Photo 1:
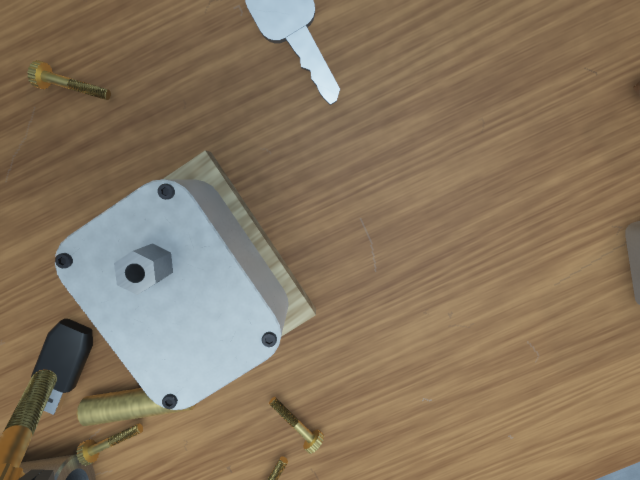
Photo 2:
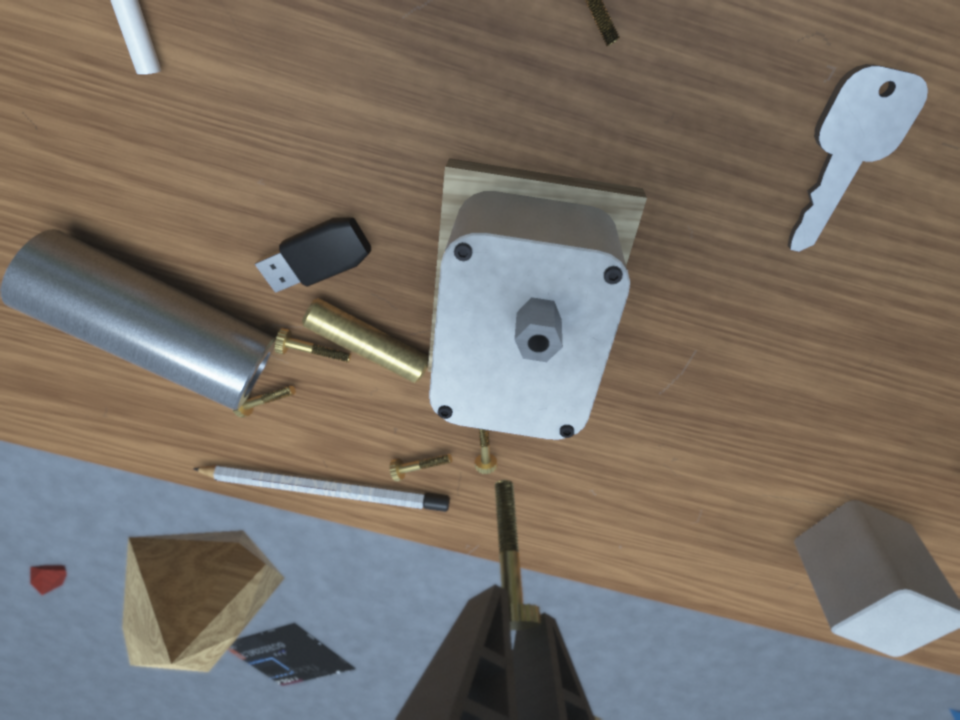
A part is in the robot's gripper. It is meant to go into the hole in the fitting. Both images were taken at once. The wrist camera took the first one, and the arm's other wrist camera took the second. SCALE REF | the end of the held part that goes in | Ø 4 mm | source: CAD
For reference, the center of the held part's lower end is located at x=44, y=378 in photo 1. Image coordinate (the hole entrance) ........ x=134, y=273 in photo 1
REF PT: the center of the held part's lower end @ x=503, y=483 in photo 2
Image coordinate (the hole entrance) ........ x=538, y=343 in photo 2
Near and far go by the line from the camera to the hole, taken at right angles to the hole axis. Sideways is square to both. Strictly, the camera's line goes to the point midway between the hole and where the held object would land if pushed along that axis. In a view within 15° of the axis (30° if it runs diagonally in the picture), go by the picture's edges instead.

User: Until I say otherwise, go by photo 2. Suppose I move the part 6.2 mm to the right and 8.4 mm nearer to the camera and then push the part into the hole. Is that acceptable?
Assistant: No. Tilt the part's back end 8° to the left and 20° nearer to the camera, pivoting on its tip. Then make that move, and push it straight in.
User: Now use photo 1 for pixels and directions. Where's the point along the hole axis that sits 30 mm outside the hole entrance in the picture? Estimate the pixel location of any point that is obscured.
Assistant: x=67, y=307
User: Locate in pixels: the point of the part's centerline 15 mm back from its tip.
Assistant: x=15, y=440
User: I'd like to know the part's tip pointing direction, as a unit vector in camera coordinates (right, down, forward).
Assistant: [-0.32, -0.30, 0.90]
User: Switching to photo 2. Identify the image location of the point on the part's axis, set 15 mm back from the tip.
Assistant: x=509, y=558
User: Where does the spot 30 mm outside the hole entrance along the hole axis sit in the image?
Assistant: x=536, y=424
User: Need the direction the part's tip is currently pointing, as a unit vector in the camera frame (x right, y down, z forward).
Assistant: [-0.05, -0.82, 0.57]
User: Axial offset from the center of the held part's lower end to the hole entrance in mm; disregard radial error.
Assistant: 39.2 mm
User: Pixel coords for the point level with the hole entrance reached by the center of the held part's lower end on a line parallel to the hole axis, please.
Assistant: x=513, y=369
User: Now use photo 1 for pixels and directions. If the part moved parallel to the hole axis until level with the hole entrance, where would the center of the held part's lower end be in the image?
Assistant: x=139, y=309
